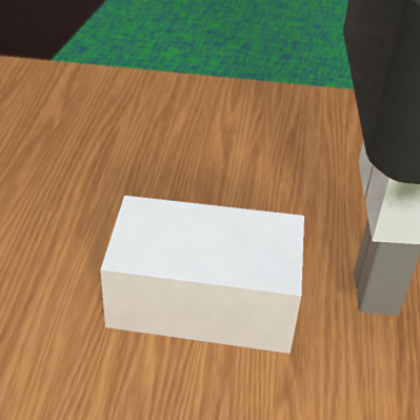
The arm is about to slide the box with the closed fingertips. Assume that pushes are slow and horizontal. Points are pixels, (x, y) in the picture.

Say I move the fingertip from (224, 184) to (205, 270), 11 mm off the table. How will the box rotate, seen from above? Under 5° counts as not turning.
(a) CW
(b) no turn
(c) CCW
b
